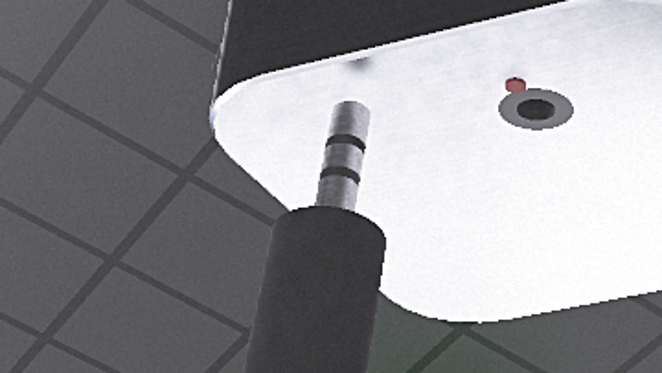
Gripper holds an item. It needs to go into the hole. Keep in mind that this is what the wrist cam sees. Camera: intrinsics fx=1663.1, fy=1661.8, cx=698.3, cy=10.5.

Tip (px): (352, 108)
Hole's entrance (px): (536, 109)
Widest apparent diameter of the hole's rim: 39 px
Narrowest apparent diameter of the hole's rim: 21 px
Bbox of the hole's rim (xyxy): [516, 98, 555, 120]
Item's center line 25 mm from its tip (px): (309, 351)
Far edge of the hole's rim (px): (534, 120)
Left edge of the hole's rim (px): (516, 108)
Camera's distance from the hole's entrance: 15.8 cm
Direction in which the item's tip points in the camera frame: [0.00, -0.75, 0.66]
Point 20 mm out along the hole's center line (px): (529, 301)
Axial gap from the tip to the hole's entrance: 2 mm
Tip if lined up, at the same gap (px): (535, 130)
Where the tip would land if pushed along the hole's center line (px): (354, 87)

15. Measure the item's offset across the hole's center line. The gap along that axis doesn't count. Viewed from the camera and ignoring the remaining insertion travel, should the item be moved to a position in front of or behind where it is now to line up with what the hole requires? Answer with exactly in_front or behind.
behind

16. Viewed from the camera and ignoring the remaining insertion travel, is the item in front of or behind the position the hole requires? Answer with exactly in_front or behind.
in_front

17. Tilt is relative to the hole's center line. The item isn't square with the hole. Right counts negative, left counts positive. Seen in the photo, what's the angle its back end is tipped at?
2.5°

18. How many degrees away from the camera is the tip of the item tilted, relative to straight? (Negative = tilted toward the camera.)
3.9°

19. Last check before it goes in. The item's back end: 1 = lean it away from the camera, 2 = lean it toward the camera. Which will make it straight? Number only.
1
